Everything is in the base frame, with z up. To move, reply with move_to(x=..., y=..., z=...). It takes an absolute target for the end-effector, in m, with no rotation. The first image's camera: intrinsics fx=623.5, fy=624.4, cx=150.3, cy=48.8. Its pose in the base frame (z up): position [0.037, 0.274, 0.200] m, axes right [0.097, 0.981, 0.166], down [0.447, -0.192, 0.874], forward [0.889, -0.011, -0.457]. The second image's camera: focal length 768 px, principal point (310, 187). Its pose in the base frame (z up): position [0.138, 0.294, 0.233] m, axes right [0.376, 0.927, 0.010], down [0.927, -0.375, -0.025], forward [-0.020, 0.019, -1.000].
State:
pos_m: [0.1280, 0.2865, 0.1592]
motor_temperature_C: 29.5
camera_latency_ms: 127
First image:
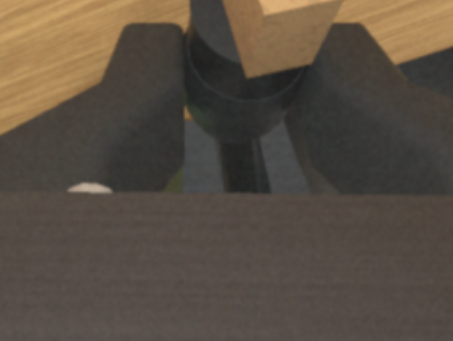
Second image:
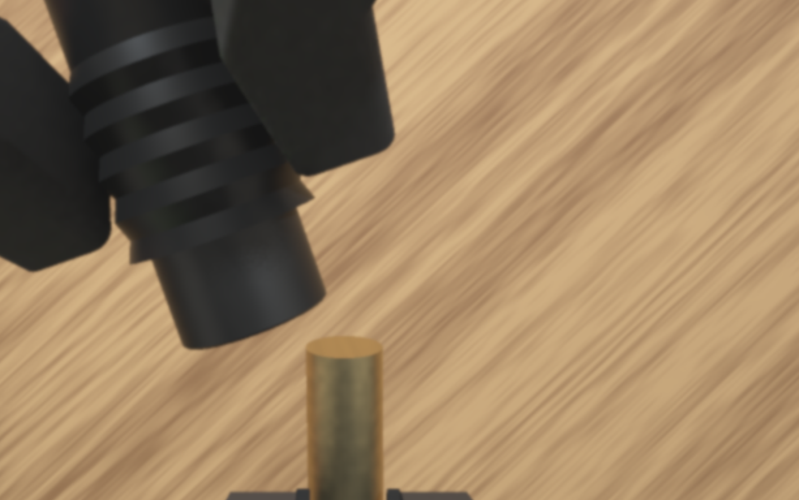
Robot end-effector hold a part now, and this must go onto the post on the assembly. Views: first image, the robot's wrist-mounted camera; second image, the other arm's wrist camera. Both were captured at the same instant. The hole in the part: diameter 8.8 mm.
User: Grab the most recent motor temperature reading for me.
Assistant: 29.5 C
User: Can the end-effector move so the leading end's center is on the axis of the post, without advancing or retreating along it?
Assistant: move_to(x=0.1306, y=0.2950, z=0.1533)
